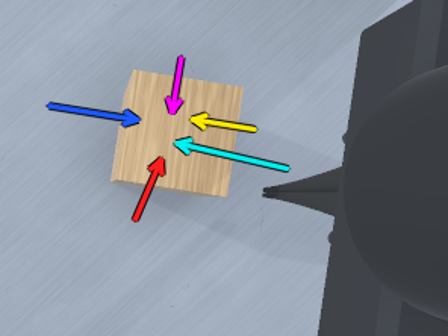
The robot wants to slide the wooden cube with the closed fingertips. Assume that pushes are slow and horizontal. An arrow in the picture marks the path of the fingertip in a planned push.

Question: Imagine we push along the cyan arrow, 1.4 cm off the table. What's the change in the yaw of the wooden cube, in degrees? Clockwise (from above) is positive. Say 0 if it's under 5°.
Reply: 0
